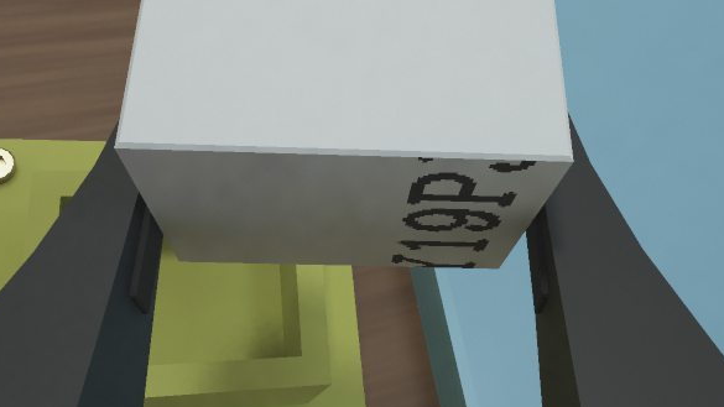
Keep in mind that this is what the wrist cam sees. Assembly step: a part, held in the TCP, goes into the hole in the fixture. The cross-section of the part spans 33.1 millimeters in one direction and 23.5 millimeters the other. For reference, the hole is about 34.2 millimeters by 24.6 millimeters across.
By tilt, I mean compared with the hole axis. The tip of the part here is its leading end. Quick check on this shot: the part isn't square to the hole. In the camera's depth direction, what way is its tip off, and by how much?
Away from the camera, 6°
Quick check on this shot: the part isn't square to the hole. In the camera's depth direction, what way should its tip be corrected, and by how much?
Toward the camera, 6°
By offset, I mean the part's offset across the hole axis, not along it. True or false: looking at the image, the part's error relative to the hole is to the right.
True
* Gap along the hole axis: 39 mm
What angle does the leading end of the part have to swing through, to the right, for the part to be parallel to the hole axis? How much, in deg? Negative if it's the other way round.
-12
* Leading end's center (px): (343, 162)
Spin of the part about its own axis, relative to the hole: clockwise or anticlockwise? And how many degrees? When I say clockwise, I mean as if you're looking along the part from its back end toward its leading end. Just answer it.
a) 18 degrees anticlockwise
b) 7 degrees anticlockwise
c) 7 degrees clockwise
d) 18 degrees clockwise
c
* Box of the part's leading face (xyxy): [179, 65, 498, 269]
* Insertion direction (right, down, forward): [-0.29, 0.49, 0.82]
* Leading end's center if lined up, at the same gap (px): (209, 165)
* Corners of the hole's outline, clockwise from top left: (60, 196), (291, 196), (302, 356), (45, 371)
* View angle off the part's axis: 23 degrees
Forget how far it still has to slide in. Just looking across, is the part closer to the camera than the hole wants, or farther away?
farther away
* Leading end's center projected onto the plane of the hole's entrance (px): (280, 268)
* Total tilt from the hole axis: 13 degrees
